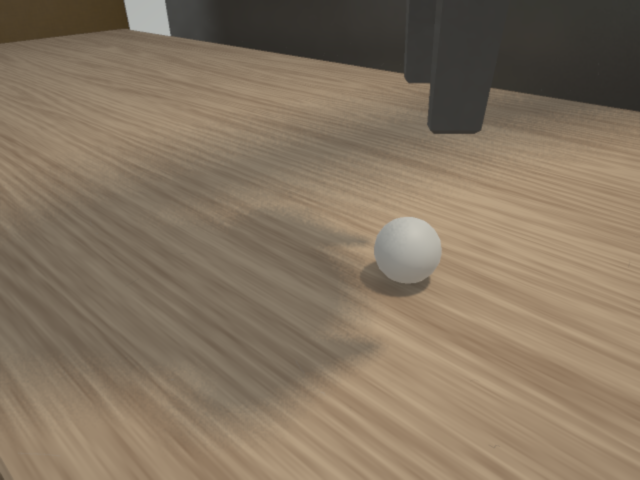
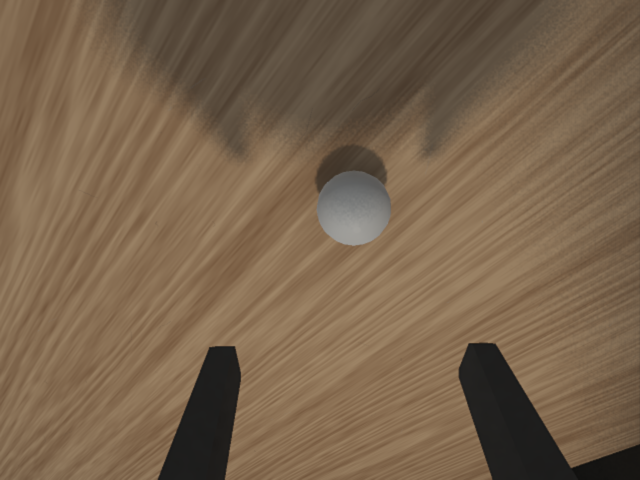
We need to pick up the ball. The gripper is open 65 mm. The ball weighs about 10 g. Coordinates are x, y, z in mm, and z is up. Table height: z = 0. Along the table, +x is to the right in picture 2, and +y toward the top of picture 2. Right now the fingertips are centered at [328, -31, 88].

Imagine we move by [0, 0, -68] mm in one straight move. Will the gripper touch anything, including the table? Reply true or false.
false

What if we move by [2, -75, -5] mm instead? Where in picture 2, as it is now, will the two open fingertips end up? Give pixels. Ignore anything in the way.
[269, 454] and [423, 451]

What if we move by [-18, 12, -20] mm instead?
[184, 279] and [394, 277]

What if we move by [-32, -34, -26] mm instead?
[178, 356] and [342, 354]

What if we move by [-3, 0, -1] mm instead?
[229, 357] and [453, 354]
